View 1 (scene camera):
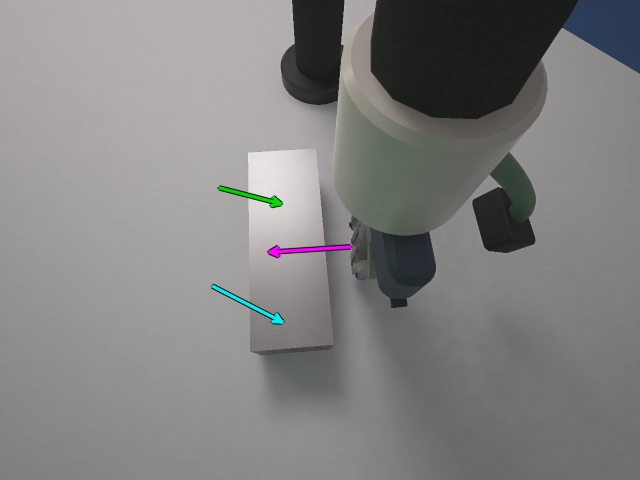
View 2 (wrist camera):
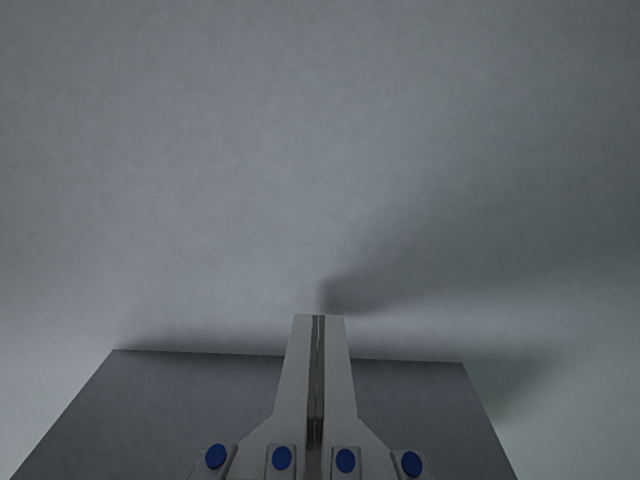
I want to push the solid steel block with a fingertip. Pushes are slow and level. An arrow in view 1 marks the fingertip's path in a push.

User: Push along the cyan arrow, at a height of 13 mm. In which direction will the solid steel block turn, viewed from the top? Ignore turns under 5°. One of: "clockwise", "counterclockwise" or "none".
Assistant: counterclockwise
